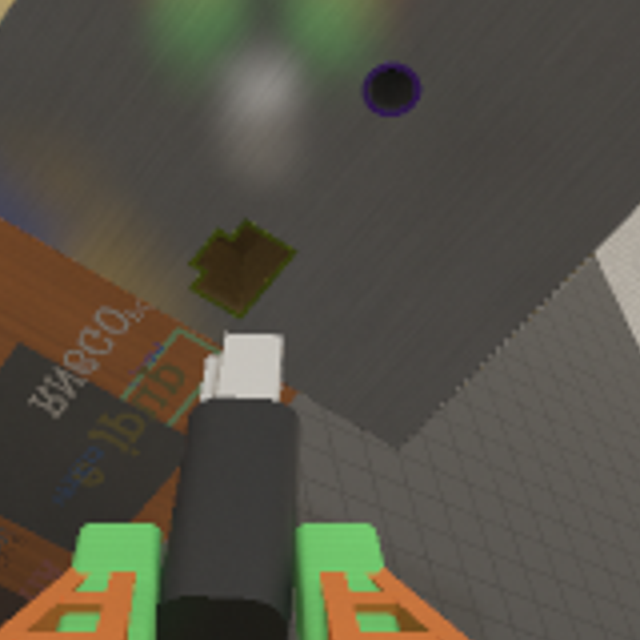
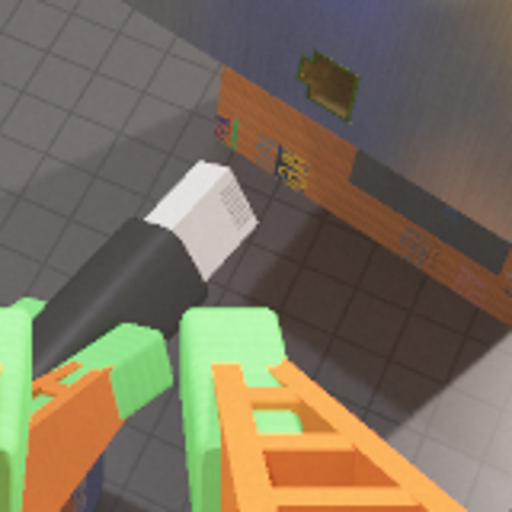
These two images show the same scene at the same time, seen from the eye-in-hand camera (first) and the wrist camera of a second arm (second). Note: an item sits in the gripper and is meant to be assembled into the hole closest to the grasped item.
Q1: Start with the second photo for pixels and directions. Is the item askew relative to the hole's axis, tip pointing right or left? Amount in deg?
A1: 2 deg right

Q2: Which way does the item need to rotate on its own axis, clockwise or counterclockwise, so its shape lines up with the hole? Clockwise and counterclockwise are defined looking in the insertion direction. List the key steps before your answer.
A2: Across its tip, its midline runs from (215, 163) to (244, 218)
Matched to the hole, that would run from (232, 172) to (227, 209)
So it's rolled about 34° counterclockwise
=> Clockwise

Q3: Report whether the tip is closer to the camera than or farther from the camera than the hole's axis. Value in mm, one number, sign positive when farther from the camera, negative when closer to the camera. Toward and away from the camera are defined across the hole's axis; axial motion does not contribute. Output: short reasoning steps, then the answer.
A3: The second photo: tip at (229, 191), hole at (331, 86)
The first photo: tip at (253, 373), hole at (242, 270)
Let g be the gap along the axis, d the offset away from the second photo's camera, and s the offset to the right in the second photo
s ≈ -1.7 mm
In the second photo it looks 22.6 mm out along the axis: 0.85 g + 0.52 d = 22.6
In the first photo it looks 2.2 mm across the axis (right is positive): -0.73 d + 0.69 s = 2.2
Solving: g = 29.4 mm, d = -4.6 mm
=> -4.6
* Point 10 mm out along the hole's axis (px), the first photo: (239, 311)
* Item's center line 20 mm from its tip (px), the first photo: (241, 480)
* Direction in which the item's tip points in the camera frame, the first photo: [0.08, -0.55, 0.83]
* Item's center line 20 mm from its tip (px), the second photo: (148, 278)
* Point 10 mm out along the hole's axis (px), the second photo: (298, 127)
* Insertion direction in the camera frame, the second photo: [0.61, -0.65, 0.45]
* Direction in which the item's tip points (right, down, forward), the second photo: [0.64, -0.63, 0.43]
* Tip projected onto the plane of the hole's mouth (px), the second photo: (333, 68)
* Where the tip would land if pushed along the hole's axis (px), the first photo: (260, 243)

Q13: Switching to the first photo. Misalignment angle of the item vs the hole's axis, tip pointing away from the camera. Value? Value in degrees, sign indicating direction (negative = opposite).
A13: 1

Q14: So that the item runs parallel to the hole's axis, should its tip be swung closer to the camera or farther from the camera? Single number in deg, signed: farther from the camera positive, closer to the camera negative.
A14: -1
